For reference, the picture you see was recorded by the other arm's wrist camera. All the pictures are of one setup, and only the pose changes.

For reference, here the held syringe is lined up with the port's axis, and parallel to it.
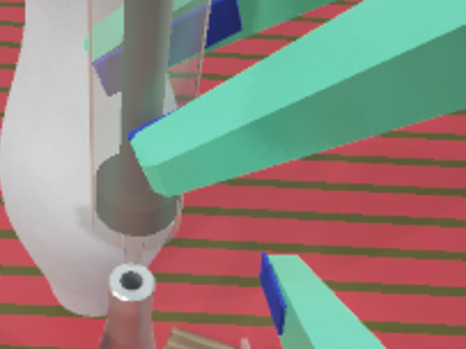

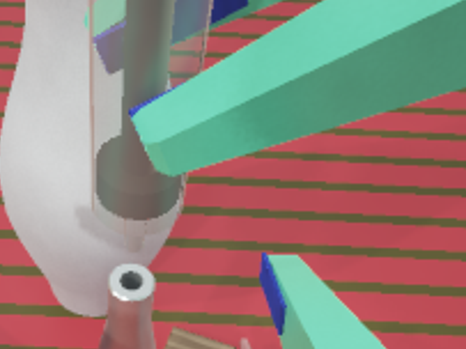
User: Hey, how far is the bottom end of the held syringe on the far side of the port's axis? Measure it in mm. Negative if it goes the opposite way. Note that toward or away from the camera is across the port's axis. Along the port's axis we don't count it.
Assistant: -0.1
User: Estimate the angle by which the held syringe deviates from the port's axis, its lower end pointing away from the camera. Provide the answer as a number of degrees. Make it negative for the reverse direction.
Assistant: 0
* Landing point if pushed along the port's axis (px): [131, 281]

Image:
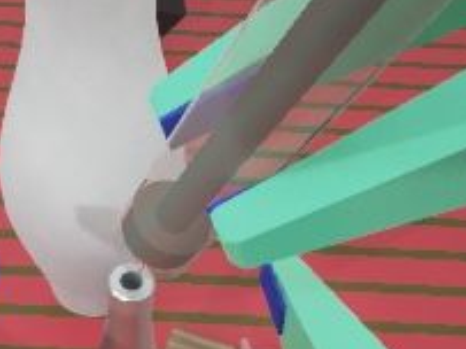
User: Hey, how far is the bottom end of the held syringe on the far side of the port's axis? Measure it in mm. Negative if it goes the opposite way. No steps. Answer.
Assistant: 1.1
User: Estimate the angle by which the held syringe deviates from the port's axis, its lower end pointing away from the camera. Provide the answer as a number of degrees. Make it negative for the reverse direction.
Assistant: 12
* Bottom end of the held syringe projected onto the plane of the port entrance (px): [131, 276]

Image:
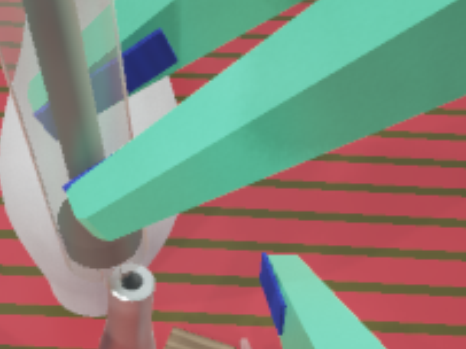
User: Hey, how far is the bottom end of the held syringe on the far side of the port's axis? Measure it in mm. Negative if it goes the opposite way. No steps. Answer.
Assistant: -1.2
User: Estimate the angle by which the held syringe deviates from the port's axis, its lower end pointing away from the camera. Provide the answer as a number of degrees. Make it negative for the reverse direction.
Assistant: 3
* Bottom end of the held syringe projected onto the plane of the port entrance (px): [113, 284]

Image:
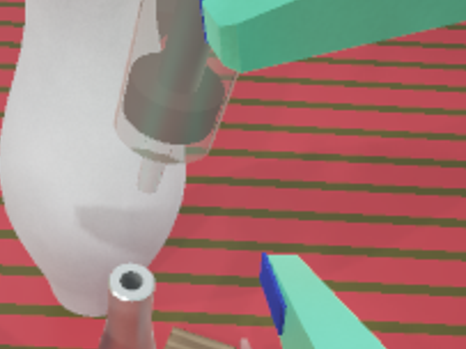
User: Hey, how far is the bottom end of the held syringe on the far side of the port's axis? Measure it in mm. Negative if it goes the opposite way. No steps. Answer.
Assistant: 0.7
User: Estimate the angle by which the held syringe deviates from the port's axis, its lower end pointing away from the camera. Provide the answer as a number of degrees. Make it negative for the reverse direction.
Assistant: -3
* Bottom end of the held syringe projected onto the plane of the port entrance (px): [139, 278]

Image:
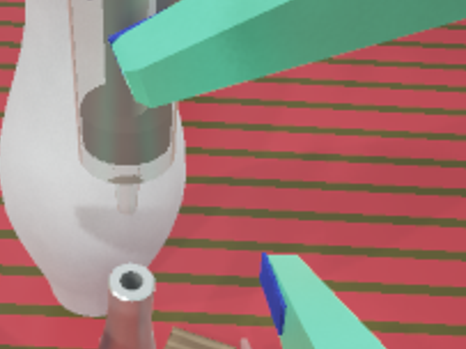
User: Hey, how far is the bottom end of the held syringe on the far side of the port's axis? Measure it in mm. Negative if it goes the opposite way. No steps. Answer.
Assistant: 1.5
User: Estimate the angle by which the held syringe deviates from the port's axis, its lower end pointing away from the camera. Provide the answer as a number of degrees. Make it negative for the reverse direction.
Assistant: -5
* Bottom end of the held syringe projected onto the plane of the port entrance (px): [124, 274]

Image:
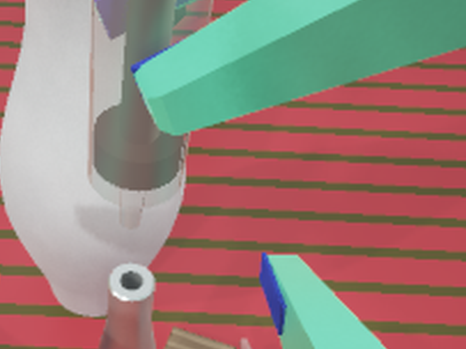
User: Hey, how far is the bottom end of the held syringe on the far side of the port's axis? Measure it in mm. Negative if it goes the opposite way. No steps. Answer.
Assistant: 1.0
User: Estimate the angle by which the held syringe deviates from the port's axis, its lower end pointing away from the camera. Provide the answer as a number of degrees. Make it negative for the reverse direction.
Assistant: -1
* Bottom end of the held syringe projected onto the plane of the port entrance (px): [127, 276]

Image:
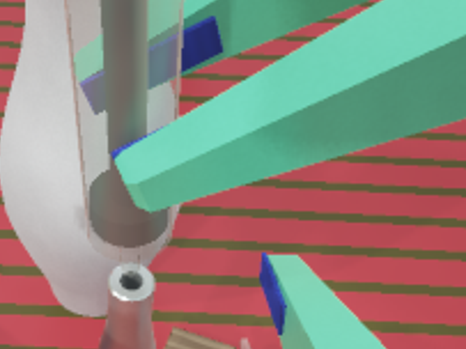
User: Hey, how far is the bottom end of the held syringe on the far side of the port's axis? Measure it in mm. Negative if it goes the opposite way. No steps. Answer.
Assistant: 1.5
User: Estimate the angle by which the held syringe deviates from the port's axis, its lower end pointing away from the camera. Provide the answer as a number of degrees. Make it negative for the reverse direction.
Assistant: 0
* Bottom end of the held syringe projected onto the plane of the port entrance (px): [130, 274]
